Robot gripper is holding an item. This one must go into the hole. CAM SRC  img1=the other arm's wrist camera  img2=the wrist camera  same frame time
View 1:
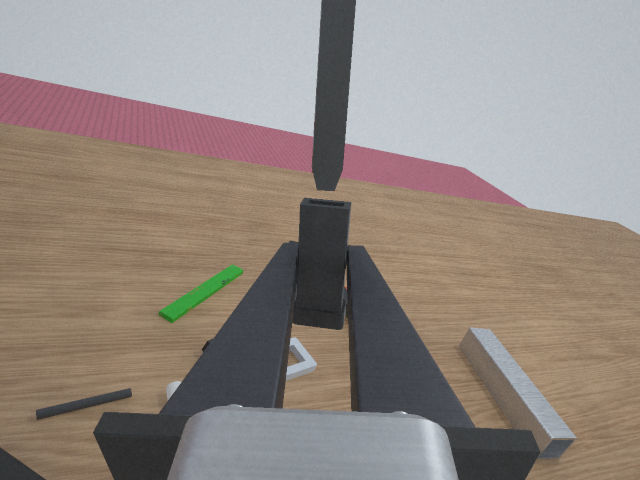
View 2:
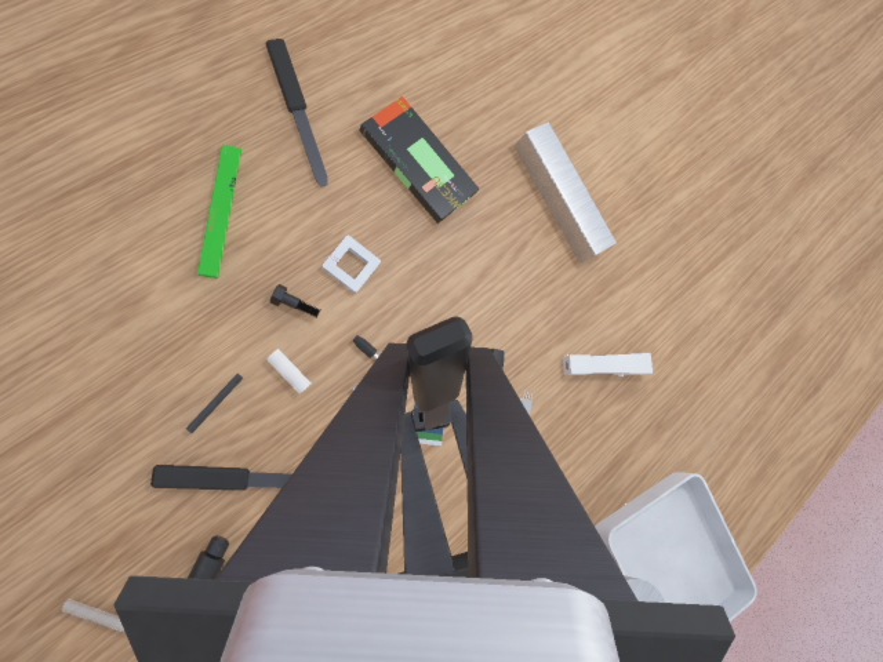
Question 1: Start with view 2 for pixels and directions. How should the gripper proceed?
Swing the item's tail end 8° toward the bottom of the picture, pivoting on its tip. Twist it 15° clockwise, as seen from its tail end. Shift the item 0.11 cm to the left and 0.54 cm toward the top of the picture. Then push it straight in.
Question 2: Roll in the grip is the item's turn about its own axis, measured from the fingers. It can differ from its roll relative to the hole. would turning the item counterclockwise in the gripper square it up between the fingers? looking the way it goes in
no
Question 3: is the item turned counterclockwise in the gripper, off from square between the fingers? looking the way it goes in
yes
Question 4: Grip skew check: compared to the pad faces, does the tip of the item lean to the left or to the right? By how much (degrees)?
0°
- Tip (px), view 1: x=325, y=190
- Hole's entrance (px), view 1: x=326, y=203
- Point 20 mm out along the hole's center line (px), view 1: x=329, y=150
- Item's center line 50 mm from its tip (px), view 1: x=335, y=42
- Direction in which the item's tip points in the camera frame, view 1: [-0.06, 0.97, 0.25]
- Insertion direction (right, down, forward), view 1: [-0.05, 0.92, 0.38]
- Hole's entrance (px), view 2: x=432, y=415
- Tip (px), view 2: x=435, y=426
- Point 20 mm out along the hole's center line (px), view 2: x=434, y=413
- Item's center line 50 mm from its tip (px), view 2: x=436, y=406
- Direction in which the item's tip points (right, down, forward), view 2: [-0.02, 0.31, 0.95]
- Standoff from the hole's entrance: 0.65 cm
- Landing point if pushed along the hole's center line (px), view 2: x=434, y=426
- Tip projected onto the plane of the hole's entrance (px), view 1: x=324, y=207
